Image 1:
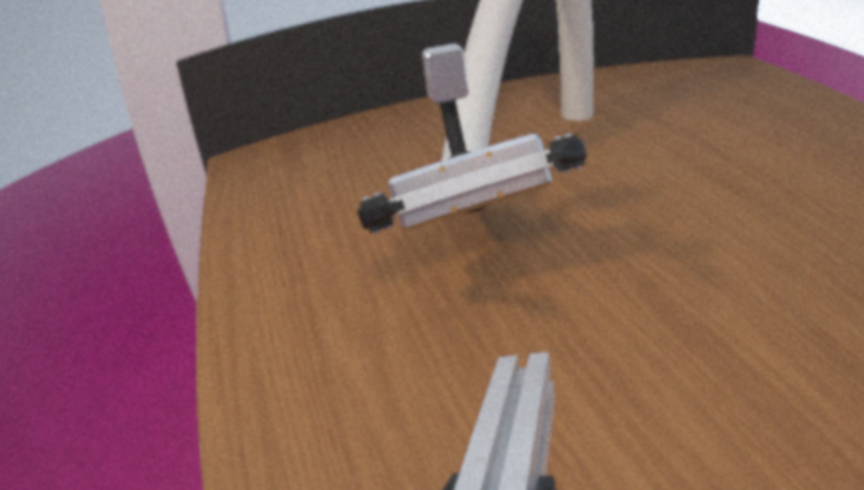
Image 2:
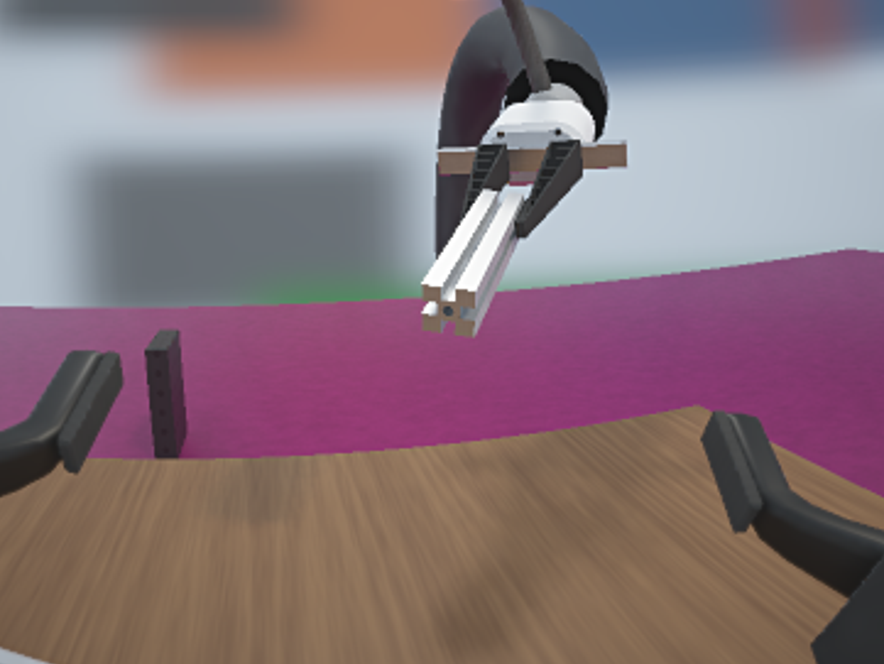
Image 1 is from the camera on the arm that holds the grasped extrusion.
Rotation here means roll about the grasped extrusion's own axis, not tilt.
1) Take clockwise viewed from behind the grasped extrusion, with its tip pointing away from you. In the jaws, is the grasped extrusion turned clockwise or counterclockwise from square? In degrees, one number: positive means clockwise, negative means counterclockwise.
-7
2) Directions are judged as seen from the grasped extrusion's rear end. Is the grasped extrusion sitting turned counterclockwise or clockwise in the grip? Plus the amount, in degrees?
7 degrees counterclockwise
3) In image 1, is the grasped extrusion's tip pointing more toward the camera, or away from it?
Away
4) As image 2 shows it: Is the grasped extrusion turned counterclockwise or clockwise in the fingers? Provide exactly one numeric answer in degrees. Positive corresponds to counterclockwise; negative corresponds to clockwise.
-7
